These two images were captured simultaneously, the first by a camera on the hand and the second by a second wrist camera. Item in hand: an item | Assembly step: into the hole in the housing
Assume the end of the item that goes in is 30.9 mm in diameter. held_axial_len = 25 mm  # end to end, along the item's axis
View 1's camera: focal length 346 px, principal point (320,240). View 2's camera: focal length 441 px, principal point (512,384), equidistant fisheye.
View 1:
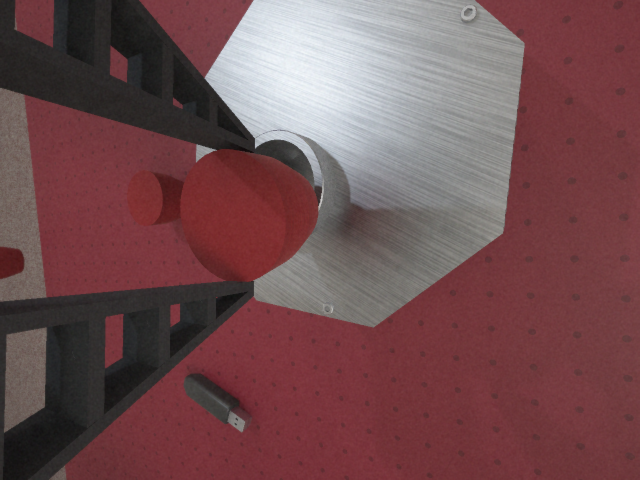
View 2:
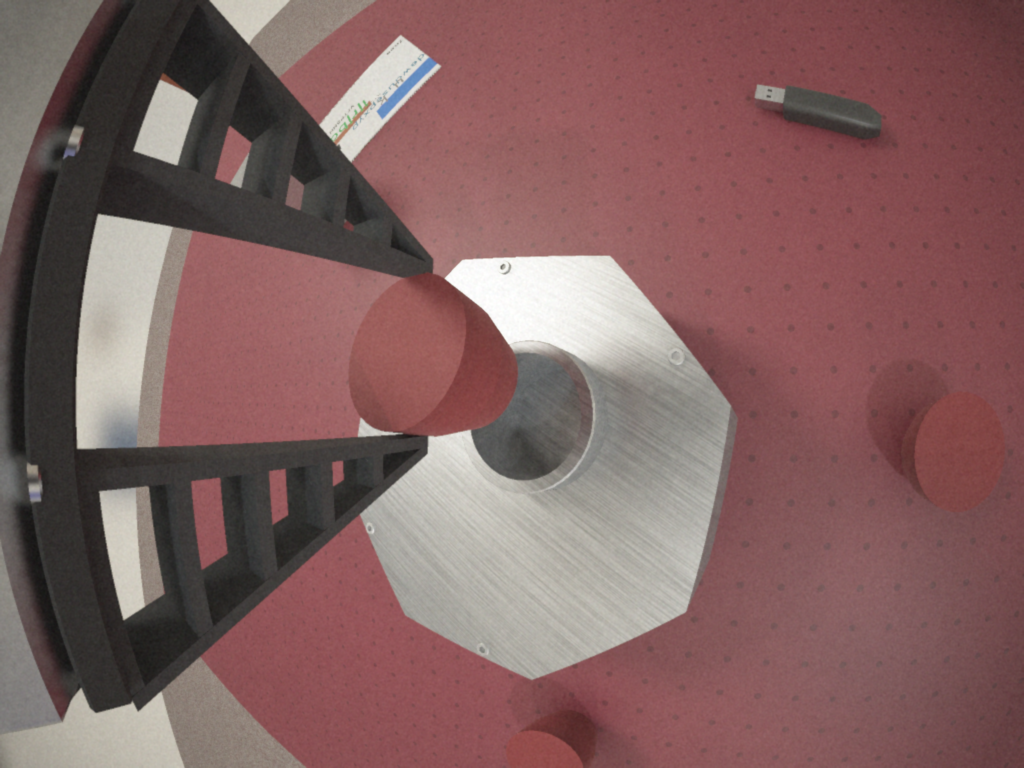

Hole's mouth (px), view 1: (274,186)
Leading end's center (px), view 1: (283,208)
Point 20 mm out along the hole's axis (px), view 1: (233,182)
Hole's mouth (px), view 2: (521,416)
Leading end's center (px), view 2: (475,379)
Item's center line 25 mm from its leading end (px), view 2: (400,349)
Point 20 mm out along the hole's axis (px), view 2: (472,409)
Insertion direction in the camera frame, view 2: [0.51, 0.13, 0.85]
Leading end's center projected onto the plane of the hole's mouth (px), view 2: (493,384)
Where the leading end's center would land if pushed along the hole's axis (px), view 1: (297,208)
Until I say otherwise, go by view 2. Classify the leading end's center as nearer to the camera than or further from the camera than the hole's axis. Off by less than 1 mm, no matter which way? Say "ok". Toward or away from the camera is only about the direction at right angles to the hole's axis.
Further
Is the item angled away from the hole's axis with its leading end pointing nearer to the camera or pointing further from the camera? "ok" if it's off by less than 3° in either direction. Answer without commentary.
ok
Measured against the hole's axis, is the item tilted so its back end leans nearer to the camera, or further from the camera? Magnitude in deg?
Further, 2°
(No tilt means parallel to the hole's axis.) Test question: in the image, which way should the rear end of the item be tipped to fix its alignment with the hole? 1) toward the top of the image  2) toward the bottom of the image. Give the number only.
2
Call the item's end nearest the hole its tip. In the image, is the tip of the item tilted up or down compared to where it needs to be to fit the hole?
down
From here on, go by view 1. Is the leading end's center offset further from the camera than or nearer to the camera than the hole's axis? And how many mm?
Nearer, 9.7 mm
